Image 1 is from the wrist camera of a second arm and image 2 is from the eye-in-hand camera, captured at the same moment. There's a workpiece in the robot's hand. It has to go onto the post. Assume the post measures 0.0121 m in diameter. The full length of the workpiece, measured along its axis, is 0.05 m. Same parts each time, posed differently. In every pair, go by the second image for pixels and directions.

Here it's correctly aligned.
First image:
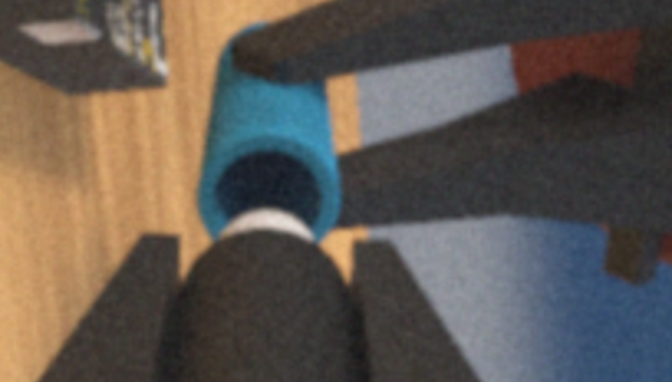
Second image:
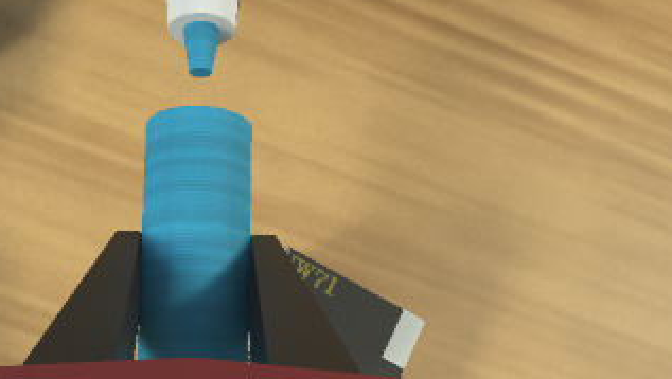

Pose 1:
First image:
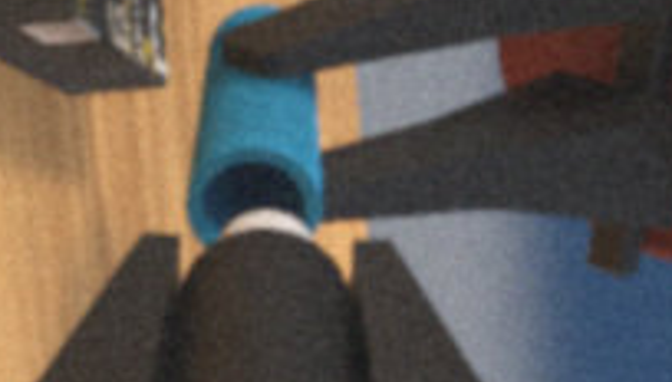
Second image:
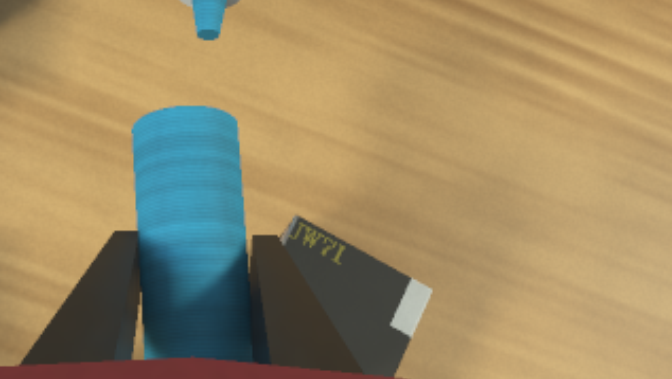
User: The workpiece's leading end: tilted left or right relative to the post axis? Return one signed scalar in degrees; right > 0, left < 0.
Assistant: -5

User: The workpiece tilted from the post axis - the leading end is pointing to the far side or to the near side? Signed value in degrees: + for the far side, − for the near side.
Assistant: 0

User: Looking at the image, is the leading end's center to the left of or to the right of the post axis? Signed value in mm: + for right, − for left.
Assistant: -3

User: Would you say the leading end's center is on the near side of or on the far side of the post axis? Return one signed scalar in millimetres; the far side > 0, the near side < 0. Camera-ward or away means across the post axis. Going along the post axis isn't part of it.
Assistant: +2
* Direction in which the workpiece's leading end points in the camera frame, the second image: [-0.07, -0.99, 0.15]

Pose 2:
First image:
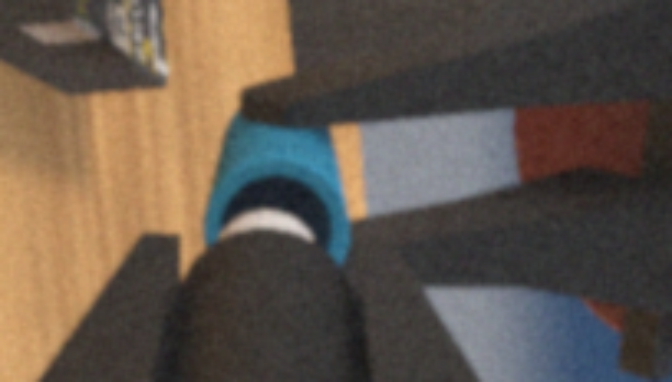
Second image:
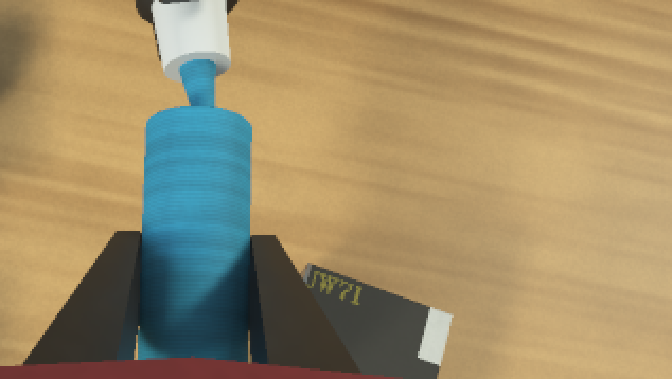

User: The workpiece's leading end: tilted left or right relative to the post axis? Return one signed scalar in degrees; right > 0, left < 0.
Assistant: +9

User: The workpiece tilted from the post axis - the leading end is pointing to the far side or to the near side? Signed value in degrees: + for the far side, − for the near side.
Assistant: +1

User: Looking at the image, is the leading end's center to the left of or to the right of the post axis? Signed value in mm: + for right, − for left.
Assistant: -1

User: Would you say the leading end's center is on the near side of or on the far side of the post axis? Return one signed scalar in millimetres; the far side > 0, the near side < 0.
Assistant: -1
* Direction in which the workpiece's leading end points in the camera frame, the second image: [0.02, -0.99, 0.15]
